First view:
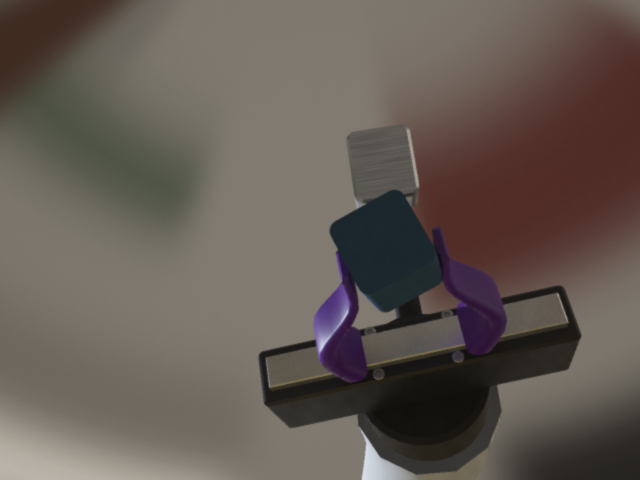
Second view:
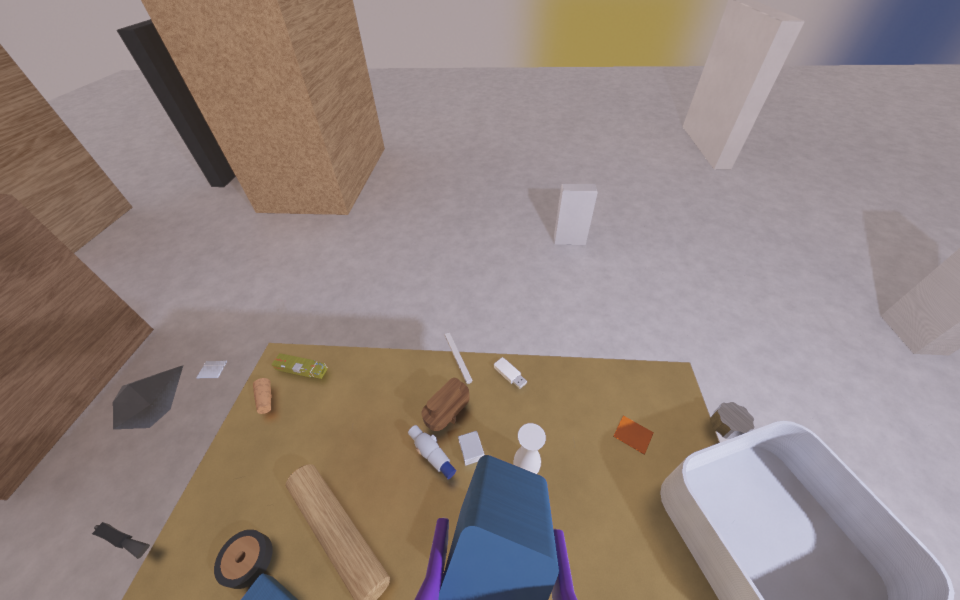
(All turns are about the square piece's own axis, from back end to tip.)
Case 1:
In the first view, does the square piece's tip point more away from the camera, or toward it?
Toward

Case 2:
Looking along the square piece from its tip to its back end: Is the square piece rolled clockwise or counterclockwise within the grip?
Counterclockwise

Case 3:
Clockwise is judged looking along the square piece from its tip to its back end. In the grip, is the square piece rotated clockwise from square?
No

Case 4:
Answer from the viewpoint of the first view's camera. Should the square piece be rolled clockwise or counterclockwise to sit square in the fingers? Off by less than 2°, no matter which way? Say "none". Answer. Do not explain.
Clockwise

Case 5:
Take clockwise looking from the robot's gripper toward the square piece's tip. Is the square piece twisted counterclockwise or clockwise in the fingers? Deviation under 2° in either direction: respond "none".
Clockwise
